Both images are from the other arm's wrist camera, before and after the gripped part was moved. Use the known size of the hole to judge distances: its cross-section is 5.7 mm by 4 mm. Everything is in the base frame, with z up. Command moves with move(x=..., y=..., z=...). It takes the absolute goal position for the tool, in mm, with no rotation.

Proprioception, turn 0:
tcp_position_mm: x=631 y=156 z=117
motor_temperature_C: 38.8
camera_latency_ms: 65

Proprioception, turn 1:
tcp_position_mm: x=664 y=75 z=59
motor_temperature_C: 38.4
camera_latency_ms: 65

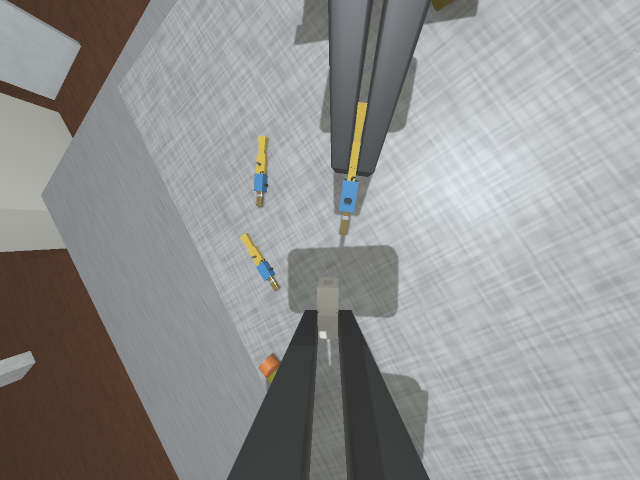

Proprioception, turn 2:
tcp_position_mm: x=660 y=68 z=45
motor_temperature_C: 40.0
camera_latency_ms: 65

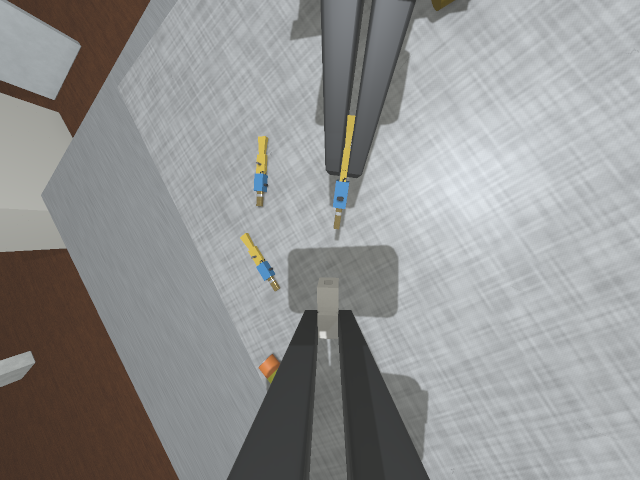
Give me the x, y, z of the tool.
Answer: x=660 y=68 z=45
